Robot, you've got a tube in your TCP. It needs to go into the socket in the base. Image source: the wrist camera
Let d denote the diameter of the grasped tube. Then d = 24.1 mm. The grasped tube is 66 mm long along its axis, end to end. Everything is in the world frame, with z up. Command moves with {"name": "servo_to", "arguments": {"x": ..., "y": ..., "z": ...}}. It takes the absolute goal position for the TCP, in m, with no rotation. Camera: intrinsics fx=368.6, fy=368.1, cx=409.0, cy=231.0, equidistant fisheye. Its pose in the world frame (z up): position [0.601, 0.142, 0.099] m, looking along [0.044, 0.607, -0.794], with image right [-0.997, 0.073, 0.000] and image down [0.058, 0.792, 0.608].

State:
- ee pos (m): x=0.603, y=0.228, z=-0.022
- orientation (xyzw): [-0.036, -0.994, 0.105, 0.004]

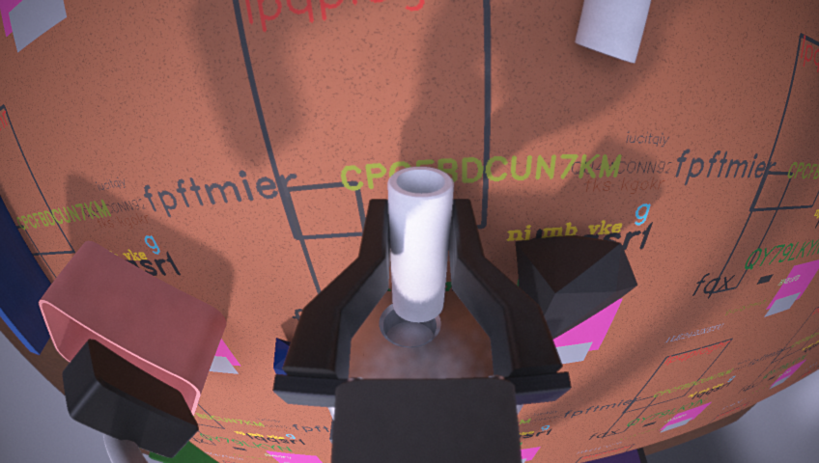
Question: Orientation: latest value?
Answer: [-0.036, -0.994, 0.105, 0.004]

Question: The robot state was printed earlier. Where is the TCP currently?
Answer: x=0.603, y=0.228, z=-0.022

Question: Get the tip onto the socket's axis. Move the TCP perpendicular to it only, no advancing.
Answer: {"name": "servo_to", "arguments": {"x": 0.607, "y": 0.228, "z": -0.022}}

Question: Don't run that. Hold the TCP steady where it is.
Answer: {"name": "servo_to", "arguments": {"x": 0.603, "y": 0.228, "z": -0.022}}
